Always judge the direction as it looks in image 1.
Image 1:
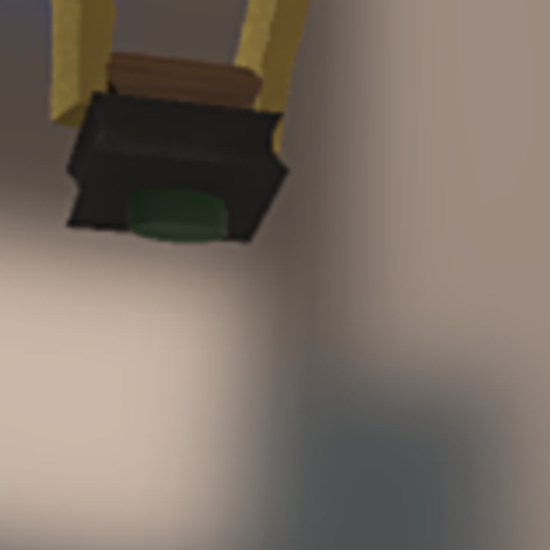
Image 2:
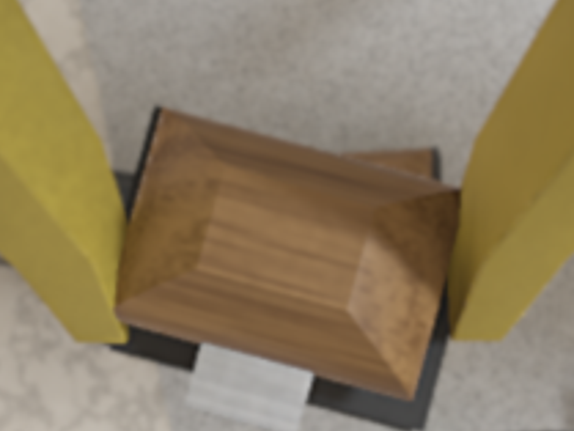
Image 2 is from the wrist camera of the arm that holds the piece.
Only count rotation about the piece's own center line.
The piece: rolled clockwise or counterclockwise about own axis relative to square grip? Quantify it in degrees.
15.7° counterclockwise
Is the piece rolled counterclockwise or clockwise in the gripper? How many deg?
15.7° counterclockwise
